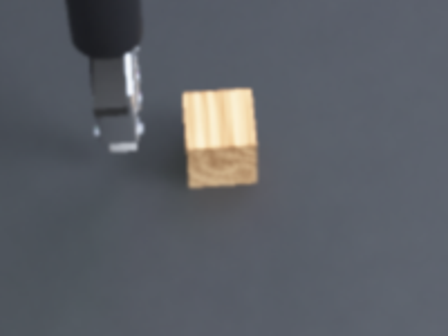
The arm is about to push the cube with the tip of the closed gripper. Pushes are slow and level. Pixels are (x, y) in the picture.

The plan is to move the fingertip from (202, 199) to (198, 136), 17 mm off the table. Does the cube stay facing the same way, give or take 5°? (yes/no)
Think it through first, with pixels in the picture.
In the picture, it goes mostly up.
The center of mass is at (219, 138).
The push's line passes left of the center of mass.
Pushing up, left of the center of mass, turns it clockwise.
Answer: no
